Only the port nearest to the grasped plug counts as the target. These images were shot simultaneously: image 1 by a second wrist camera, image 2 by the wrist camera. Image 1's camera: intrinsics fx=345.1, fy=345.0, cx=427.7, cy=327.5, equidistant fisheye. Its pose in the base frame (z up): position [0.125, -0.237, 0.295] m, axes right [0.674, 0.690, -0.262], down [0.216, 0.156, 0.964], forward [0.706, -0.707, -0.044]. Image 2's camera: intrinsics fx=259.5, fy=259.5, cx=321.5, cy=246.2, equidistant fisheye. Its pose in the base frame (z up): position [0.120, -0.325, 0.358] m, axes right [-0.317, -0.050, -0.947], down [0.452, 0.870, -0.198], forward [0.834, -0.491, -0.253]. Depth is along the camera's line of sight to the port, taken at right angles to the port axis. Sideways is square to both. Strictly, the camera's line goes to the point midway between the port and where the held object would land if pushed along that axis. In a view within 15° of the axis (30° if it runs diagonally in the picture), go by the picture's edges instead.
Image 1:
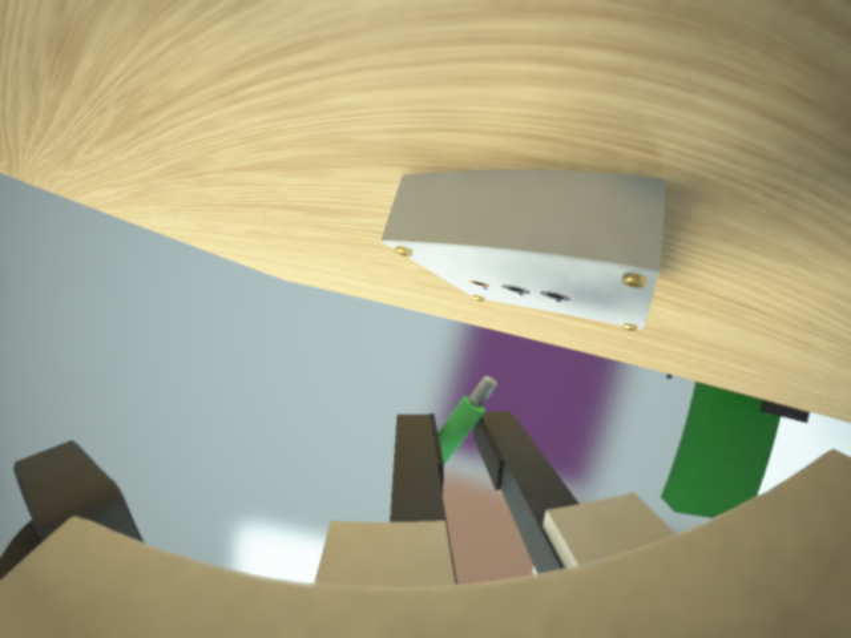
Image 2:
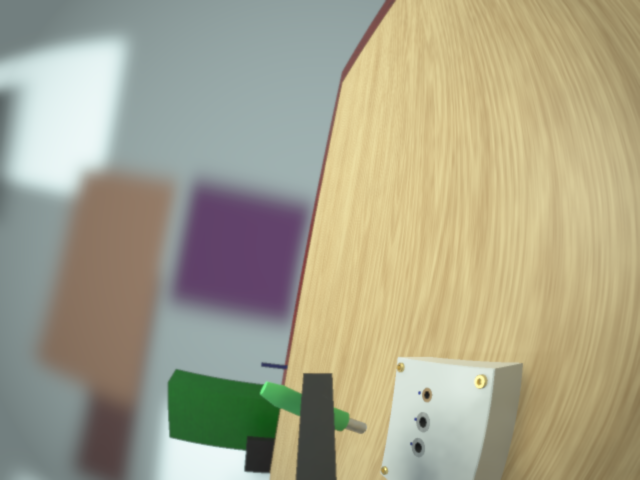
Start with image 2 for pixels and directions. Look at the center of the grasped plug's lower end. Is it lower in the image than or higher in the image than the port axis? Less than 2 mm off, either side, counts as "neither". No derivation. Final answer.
neither
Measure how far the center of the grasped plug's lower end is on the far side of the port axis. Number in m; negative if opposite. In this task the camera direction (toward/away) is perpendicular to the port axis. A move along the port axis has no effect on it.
0.0001
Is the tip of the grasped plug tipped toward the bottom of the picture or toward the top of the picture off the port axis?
down
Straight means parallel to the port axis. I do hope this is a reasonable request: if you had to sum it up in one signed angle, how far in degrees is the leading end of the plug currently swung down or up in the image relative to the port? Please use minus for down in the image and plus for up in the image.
-20°
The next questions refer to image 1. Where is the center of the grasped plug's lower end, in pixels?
[491, 379]
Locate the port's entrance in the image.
[515, 289]
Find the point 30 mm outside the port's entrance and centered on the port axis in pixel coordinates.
[494, 372]
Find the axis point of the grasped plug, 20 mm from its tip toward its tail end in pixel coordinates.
[460, 423]
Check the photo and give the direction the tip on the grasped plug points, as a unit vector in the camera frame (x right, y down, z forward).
[0.52, -0.83, -0.19]
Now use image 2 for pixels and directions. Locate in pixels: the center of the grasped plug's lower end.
[364, 428]
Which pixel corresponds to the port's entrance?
[422, 422]
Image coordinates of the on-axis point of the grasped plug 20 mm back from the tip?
[325, 415]
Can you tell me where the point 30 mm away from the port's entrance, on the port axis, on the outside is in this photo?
[369, 429]
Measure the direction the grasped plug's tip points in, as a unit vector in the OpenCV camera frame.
[0.85, 0.52, 0.09]
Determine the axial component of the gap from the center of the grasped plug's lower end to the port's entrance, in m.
0.0326
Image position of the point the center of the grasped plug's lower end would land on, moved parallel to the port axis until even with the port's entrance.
[422, 421]
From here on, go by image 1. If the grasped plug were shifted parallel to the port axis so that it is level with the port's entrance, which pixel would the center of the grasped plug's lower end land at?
[514, 289]
